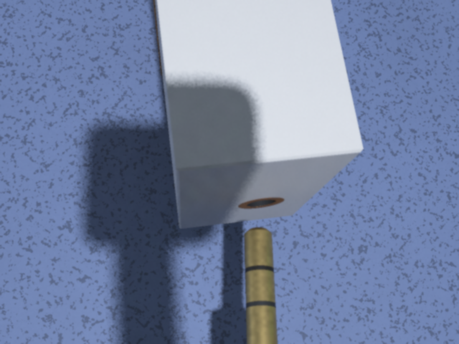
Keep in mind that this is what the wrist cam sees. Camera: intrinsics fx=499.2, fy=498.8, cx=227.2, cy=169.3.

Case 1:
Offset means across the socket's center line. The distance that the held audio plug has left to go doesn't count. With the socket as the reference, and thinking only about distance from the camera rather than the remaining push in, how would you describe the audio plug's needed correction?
Further from the camera
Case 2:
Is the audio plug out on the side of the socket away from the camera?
No
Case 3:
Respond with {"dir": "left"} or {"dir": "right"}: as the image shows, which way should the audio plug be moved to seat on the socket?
{"dir": "right"}
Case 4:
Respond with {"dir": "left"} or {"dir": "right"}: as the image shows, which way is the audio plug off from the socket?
{"dir": "left"}
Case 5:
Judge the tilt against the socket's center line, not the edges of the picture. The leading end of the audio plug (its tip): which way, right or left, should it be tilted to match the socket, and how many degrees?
Left, 6°
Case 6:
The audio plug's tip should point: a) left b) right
a
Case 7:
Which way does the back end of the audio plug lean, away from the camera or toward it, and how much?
Toward the camera, 12 degrees.
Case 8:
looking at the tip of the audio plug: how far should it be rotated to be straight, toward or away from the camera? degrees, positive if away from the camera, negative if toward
-12°
